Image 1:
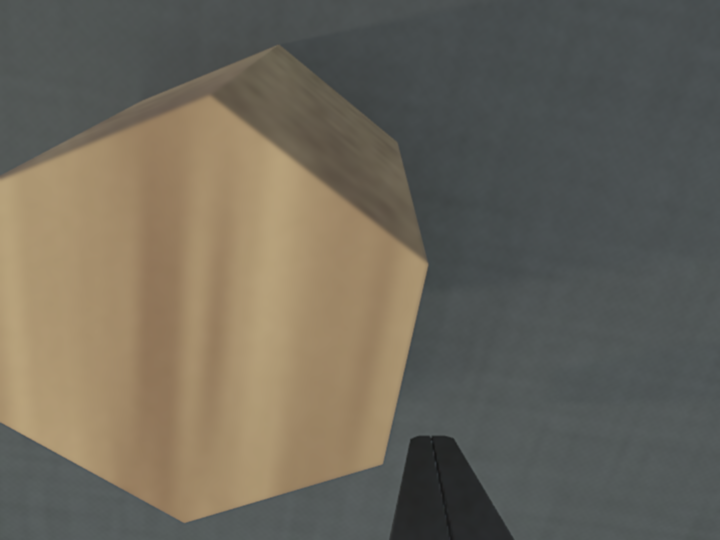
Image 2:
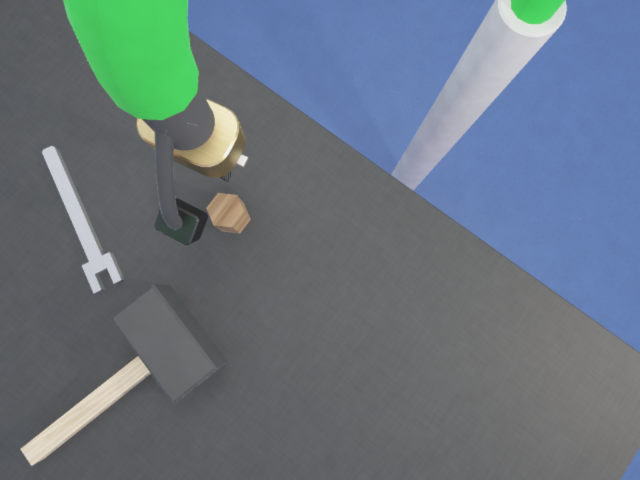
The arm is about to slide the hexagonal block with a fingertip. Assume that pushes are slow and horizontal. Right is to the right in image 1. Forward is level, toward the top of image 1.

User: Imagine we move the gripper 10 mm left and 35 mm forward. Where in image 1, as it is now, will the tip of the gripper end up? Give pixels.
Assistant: (371, 248)

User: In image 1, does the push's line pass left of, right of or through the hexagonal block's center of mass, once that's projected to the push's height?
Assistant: Right of it

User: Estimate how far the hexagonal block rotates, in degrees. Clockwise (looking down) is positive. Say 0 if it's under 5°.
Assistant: -25

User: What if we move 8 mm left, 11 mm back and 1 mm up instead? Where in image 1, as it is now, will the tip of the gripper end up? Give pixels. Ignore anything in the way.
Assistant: (378, 507)

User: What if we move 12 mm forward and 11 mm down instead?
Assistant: (426, 350)
